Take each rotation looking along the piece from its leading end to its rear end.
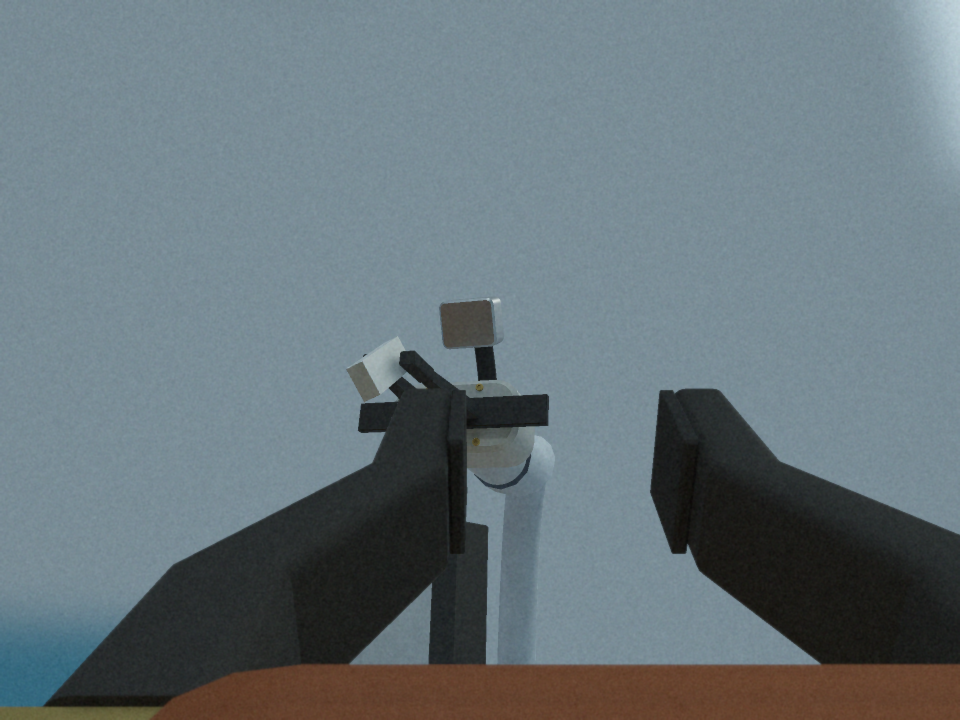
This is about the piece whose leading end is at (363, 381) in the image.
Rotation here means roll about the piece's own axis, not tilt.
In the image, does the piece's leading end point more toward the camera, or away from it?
Toward

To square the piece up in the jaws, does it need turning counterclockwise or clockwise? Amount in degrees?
20° clockwise

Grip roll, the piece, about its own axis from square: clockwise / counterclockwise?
Counterclockwise
